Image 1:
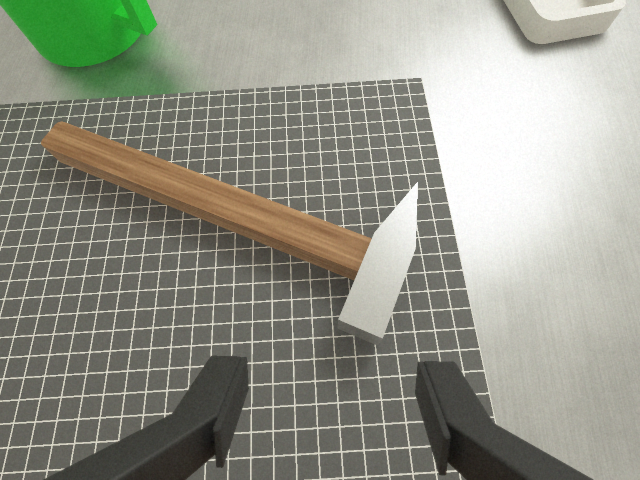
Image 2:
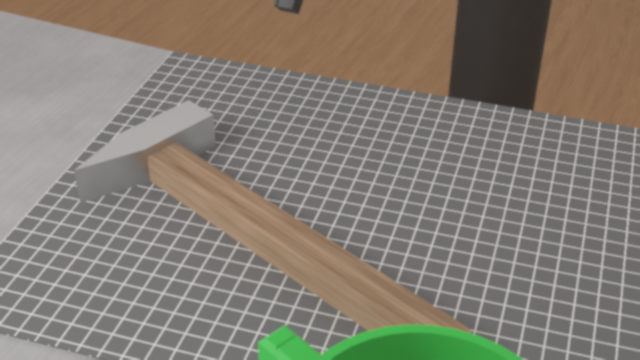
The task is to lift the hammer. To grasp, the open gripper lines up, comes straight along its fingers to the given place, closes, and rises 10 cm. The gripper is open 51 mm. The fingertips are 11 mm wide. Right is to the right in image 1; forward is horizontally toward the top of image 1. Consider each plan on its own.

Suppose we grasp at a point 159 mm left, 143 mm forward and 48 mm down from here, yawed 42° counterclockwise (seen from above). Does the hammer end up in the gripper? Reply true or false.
false

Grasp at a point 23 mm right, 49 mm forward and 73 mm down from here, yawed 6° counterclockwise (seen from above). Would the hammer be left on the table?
No

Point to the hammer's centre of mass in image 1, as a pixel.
[355, 260]

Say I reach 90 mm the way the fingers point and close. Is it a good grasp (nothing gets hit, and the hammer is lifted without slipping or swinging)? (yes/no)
no

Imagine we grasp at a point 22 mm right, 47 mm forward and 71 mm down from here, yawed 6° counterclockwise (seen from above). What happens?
It's held firmly, and lifts cleanly.
